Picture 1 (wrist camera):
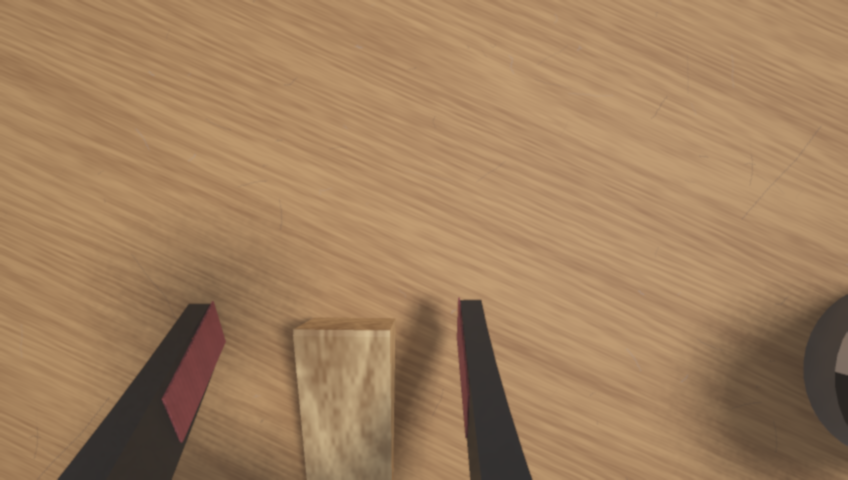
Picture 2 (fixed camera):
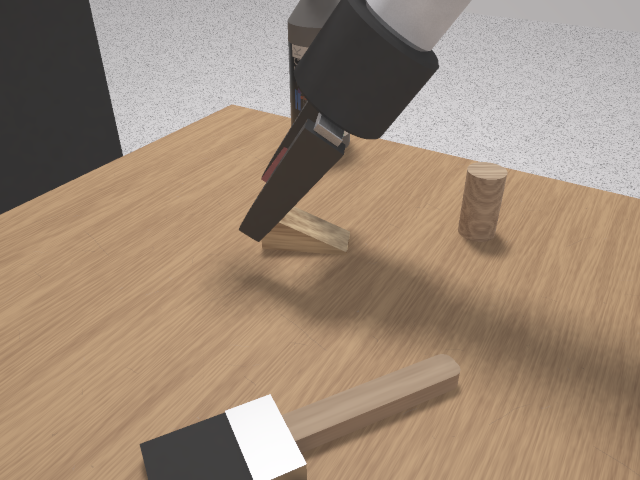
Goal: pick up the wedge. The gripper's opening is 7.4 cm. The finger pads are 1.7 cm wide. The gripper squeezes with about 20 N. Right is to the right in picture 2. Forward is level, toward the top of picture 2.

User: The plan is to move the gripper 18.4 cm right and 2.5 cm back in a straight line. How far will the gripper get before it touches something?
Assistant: About 12.9 cm
